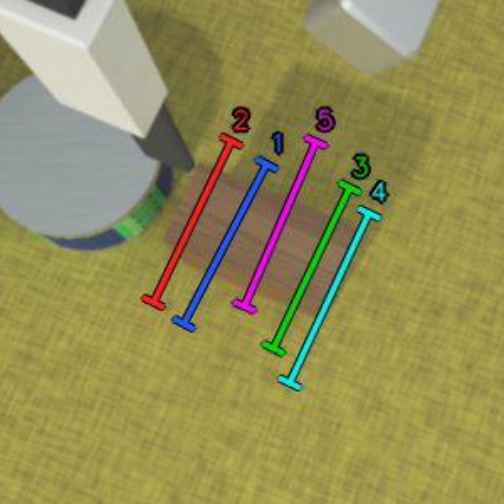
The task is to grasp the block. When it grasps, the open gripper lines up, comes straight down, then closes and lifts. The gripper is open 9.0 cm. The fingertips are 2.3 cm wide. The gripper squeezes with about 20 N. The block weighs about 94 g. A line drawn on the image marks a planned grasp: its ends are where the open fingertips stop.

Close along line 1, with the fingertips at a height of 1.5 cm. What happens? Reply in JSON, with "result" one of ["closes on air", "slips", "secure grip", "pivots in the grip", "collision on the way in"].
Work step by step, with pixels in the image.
Open fingertips: (183, 323) and (266, 164)
Way in: clear.
The fingers overlap it by 3.9 cm from their tips.
Width at the pads: 3.9 cm
Once gripped, the pads press on it about 5° from head-on.
Weight: about 94 g
Center of mass: (264, 247), 2.1 cm horizontally from the middle of where it's gripped
The pads can hold that.
Answer: {"result": "secure grip"}
